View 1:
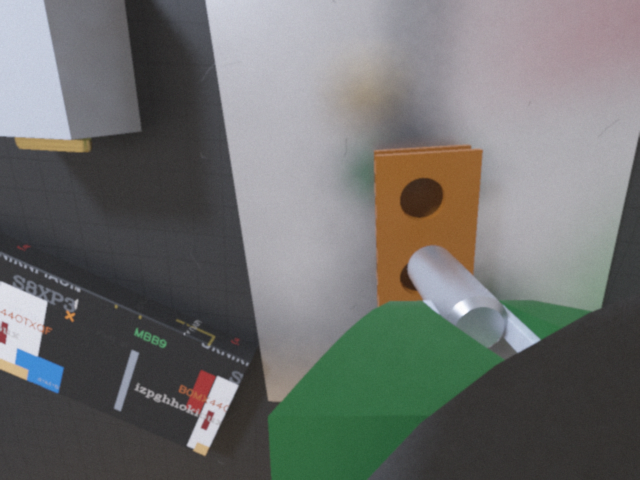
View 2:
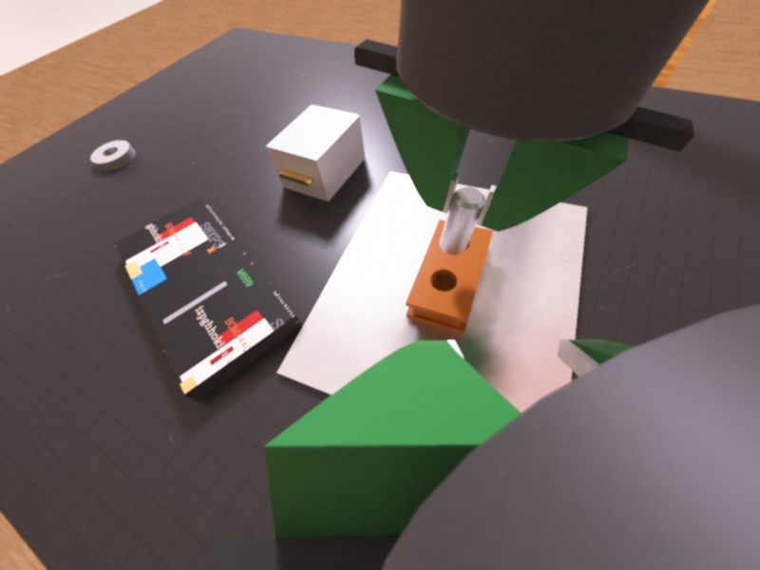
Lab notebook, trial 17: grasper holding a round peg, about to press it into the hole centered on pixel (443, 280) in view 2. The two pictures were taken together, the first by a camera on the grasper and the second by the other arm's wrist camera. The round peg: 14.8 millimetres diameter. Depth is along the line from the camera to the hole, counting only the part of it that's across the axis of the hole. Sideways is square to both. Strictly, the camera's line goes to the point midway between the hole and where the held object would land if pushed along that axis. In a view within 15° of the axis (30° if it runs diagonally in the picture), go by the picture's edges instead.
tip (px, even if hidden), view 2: [452, 246]
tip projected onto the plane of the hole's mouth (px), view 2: [449, 263]
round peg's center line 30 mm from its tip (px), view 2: [466, 207]
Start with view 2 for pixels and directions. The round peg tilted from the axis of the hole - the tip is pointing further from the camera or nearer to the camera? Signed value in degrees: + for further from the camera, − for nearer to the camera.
0
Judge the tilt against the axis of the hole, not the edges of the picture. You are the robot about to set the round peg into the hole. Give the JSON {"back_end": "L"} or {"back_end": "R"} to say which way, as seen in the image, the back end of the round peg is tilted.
{"back_end": "R"}
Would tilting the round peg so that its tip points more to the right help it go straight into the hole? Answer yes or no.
yes
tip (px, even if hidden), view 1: [428, 265]
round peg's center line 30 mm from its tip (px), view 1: [466, 311]
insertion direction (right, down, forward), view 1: [0.11, -0.35, 0.93]
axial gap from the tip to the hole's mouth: 16 mm
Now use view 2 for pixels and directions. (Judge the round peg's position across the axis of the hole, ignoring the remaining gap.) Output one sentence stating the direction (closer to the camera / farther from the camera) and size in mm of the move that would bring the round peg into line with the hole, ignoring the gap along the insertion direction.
Move it 12 mm closer to the camera.
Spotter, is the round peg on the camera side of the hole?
No
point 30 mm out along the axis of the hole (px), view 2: [447, 246]
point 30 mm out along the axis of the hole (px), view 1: [435, 322]
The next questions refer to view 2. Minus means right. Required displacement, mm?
2 mm
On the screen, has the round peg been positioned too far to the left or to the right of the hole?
It has been positioned too far to the right.
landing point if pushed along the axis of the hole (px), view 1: [421, 247]
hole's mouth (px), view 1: [420, 277]
